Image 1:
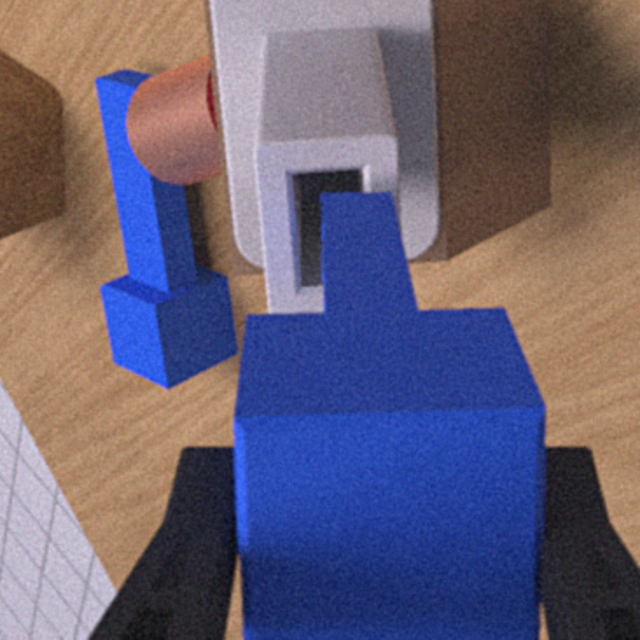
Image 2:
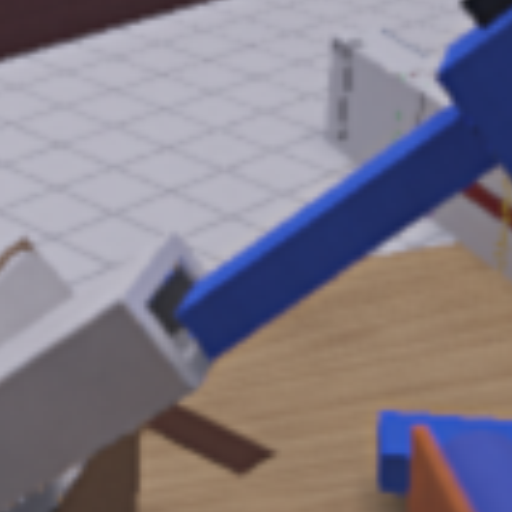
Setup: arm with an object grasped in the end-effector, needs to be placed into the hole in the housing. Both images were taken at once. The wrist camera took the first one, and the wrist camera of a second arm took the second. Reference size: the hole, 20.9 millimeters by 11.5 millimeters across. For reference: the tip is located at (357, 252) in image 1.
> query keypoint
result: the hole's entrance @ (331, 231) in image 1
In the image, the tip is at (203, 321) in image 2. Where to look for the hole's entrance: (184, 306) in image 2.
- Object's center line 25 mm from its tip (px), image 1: (363, 304)
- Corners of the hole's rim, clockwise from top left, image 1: (291, 175), (363, 170), (370, 285), (301, 290)
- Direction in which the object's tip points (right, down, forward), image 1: [-0.06, -0.28, 0.96]
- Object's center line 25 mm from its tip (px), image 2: (305, 250)
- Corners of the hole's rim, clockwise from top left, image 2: (182, 261), (217, 306), (186, 354), (149, 306)
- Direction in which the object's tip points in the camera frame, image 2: [-0.77, 0.58, 0.26]
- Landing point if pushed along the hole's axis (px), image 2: (192, 328)
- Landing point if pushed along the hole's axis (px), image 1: (356, 245)
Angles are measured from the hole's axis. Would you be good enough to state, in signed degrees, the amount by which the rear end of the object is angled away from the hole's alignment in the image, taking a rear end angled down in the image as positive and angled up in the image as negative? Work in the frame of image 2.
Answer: -2°
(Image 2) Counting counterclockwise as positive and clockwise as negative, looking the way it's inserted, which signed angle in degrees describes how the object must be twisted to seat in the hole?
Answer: 3°
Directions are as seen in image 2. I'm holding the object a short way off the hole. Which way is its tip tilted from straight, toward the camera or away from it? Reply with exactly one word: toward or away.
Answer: toward
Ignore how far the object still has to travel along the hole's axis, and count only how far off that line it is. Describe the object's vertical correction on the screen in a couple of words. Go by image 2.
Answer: Move it up
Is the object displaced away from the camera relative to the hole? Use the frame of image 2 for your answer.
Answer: No
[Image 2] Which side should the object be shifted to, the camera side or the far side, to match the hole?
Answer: The far side, 1.9 mm.
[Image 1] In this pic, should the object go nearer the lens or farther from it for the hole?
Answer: Nearer
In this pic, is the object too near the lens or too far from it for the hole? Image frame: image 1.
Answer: Too far
